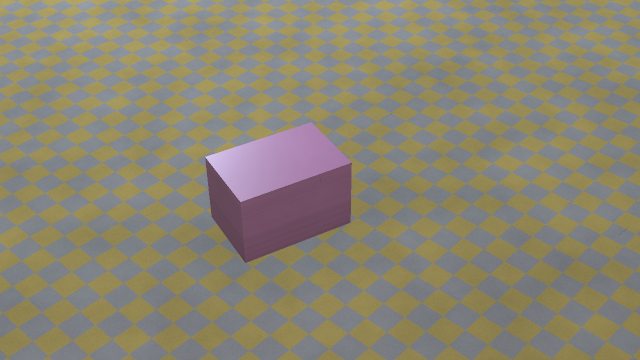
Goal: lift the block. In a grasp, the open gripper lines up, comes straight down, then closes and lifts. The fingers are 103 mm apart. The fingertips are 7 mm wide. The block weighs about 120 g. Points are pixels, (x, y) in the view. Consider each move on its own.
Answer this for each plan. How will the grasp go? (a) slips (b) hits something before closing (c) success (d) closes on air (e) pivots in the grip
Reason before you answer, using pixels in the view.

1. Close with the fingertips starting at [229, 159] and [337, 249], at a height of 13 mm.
Way in: clear.
The fingers overlap it by 30 mm from their tips.
Width at the pads: 45 mm
Once gripped, the pads press on it about 10° from head-on.
Weight: about 120 g
Center of mass: [279, 190], 1 mm horizontally from the middle of where it's gripped
The pads can hold that.
Answer: c

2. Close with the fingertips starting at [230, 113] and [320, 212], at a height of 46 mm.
Way in: clear.
Between the pads: nothing. They close 3 mm short of it.
Answer: d

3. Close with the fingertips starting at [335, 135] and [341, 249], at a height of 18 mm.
Way in: clear.
The fingers overlap it by 25 mm from their tips.
They meet a corner or a slope.
That's too steep for friction to hold.
Answer: a

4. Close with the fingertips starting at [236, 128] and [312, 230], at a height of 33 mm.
Way in: clear.
The fingers overlap it by 10 mm from their tips.
Width at the pads: 44 mm
Once gripped, the pads press on it head-on.
Weight: about 120 g
Center of mass: [279, 190], 4 mm horizontally from the middle of where it's gripped
The pads can hold that.
Answer: c

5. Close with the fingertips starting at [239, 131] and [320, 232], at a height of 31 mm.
Way in: clear.
The fingers overlap it by 12 mm from their tips.
Width at the pads: 44 mm
Once gripped, the pads press on it head-on.
Weight: about 120 g
Center of mass: [279, 190], 2 mm horizontally from the middle of where it's gripped
The pads can hold that.
Answer: c
